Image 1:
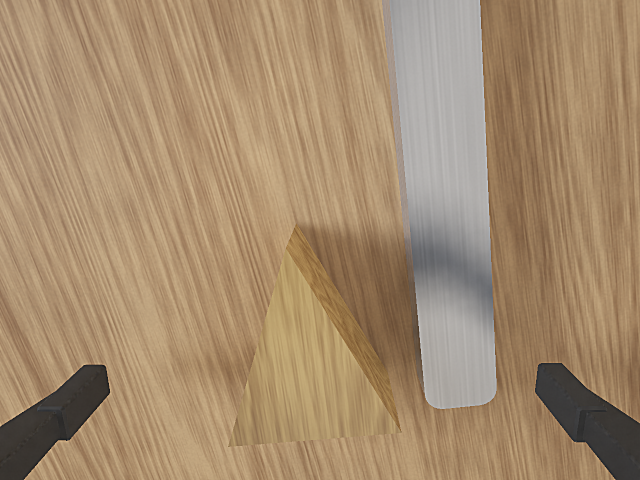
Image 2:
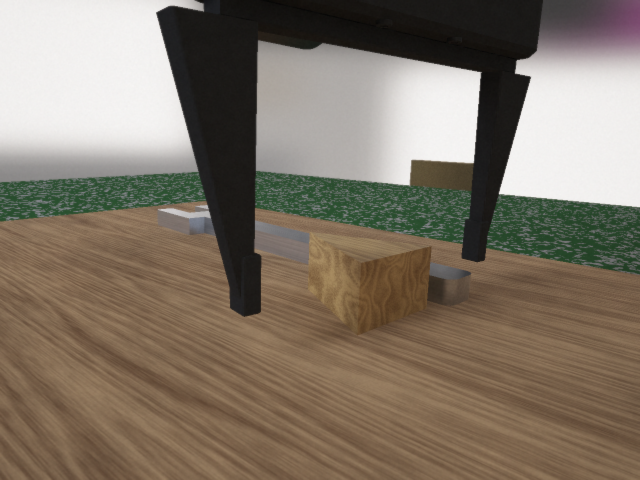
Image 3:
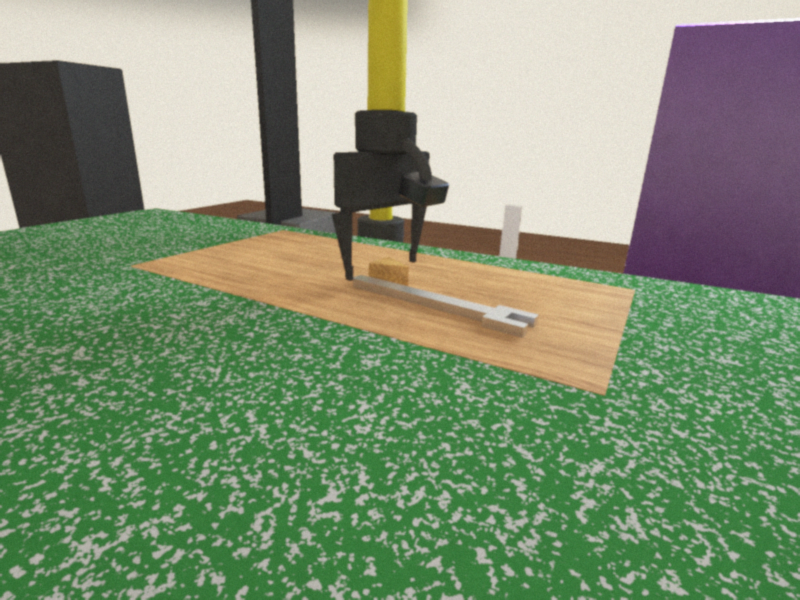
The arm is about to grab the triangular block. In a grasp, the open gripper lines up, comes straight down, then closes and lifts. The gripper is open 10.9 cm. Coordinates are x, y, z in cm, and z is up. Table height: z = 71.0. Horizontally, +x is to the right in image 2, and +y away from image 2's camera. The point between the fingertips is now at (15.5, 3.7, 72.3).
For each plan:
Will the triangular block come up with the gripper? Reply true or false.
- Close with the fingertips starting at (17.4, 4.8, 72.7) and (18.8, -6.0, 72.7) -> false
